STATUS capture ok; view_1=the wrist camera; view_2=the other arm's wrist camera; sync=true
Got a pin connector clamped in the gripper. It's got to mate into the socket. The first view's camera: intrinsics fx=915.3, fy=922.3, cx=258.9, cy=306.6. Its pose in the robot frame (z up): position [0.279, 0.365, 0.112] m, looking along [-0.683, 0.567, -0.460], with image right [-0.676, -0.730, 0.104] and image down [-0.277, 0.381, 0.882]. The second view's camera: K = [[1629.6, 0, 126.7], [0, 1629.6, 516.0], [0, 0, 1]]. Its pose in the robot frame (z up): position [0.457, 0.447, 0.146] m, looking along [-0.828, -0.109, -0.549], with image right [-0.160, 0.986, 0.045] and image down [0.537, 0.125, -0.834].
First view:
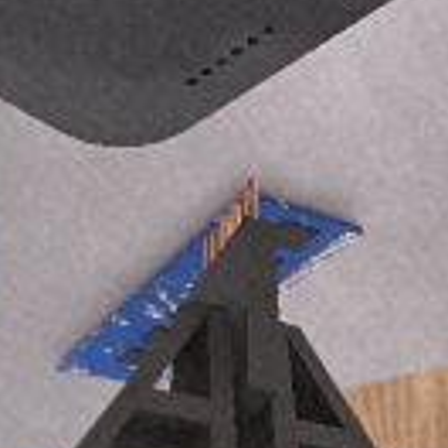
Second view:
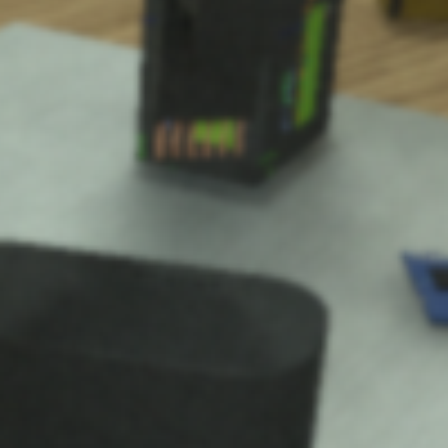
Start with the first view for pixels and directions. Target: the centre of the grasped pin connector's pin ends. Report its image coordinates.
(229, 211)

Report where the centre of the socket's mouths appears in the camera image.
(229, 57)

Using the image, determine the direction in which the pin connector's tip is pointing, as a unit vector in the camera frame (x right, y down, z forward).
[-0.02, -0.87, 0.50]

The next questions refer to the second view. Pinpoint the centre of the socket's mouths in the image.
(176, 279)

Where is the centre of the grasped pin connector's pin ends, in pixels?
(198, 154)

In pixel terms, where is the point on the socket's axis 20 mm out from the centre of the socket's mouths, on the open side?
(184, 164)

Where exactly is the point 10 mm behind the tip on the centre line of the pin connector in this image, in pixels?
(204, 95)

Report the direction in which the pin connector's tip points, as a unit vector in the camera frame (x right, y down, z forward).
[-0.06, 0.78, 0.62]

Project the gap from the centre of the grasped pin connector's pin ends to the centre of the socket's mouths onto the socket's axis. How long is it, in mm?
22 mm

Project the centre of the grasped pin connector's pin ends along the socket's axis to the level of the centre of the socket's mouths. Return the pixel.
(189, 282)

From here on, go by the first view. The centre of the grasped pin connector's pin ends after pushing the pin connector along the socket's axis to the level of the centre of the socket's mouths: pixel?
(214, 64)

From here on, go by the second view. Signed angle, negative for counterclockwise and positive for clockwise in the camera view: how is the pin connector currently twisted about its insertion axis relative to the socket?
-26°

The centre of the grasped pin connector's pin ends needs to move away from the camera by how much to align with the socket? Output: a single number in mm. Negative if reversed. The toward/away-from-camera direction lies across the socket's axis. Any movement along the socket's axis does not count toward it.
+1

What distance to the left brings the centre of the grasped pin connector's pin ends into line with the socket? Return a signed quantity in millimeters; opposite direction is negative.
+2

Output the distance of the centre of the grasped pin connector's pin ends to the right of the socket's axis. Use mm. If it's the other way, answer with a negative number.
+2

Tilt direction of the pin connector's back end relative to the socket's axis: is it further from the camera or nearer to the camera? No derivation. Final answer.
Nearer

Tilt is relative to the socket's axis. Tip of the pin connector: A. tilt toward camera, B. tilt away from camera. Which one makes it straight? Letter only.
A

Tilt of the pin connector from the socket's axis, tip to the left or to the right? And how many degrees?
Left, 1°

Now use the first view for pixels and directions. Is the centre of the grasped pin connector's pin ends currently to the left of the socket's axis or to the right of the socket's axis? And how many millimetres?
Left, 2 mm

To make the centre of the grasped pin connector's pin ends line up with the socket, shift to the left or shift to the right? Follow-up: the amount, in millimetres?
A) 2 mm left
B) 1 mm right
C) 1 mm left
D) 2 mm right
D

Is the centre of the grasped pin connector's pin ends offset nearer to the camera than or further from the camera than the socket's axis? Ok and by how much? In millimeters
Further, 1 mm
